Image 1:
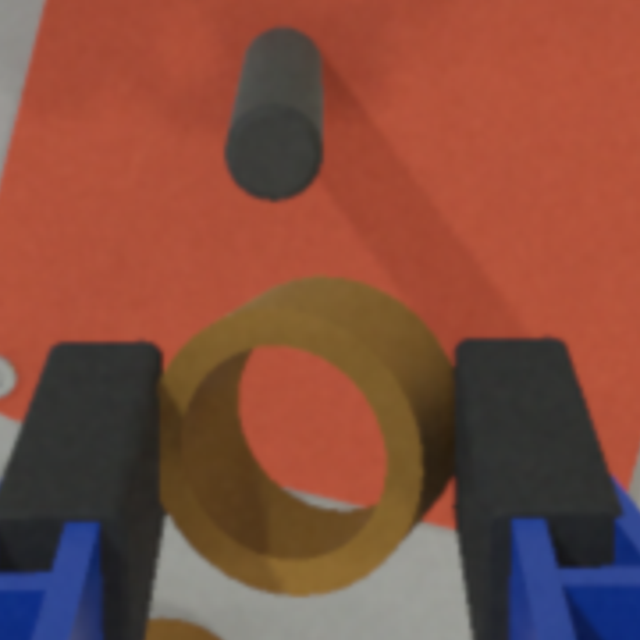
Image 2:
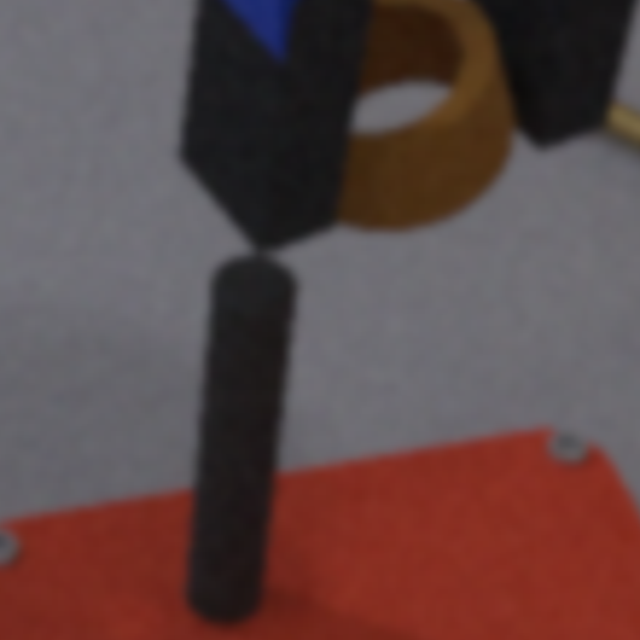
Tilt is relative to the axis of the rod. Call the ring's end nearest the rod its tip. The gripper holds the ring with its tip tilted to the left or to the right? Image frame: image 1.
The tip is tilted to the right.

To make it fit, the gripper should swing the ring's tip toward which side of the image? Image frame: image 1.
Left

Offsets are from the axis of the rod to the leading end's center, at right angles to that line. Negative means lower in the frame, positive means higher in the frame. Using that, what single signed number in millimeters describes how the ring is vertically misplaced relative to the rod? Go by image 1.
-16.2 mm

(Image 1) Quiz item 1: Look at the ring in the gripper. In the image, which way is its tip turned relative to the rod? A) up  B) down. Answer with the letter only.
B

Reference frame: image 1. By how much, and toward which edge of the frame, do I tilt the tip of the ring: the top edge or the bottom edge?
2.5° toward the top edge

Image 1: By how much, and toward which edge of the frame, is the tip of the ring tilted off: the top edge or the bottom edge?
2.5° toward the bottom edge

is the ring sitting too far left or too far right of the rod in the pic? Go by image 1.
too far right

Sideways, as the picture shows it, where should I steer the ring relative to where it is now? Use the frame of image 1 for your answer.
Further left

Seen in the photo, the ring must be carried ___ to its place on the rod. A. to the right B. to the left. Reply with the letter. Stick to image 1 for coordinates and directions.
B
